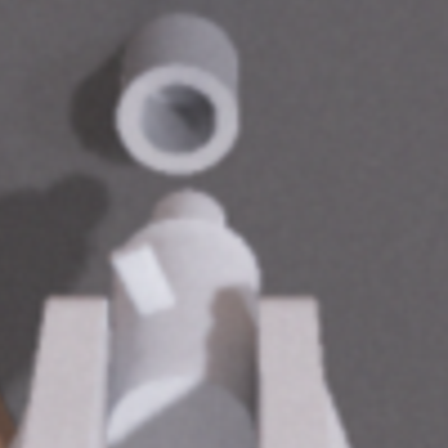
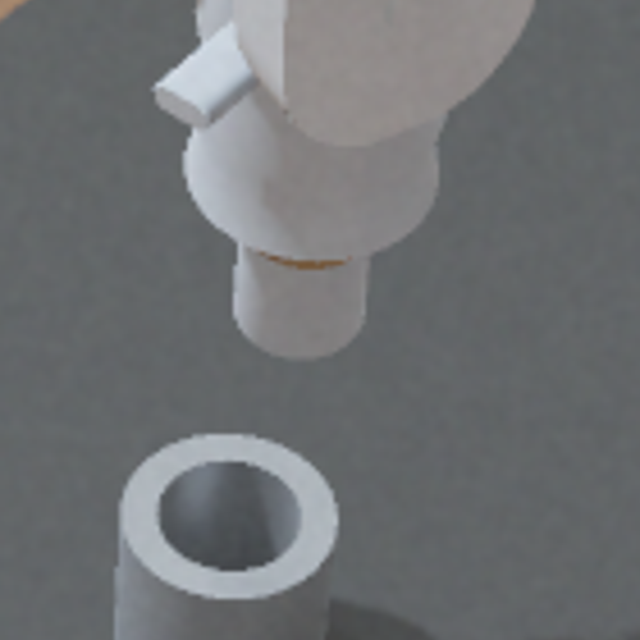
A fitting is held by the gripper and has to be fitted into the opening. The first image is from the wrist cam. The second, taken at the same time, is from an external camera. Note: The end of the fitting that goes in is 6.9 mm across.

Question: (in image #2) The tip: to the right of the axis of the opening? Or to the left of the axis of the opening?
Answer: right
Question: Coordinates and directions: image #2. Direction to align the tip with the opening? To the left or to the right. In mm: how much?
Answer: left, 2.7 mm
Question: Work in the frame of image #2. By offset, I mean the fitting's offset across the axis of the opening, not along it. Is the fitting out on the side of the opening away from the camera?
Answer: Yes
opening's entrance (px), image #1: (178, 119)
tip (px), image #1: (187, 221)
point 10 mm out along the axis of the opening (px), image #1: (176, 168)
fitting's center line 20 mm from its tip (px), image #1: (184, 336)
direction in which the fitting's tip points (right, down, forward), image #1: [0.00, -0.56, 0.83]
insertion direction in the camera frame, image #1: [0.00, -0.56, 0.83]
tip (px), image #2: (298, 313)
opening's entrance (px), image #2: (229, 515)
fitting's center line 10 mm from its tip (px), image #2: (311, 179)
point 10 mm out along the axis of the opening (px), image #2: (239, 391)
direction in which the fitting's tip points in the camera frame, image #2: [-0.07, 0.64, 0.77]
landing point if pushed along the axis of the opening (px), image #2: (283, 475)
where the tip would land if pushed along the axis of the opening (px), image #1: (189, 156)
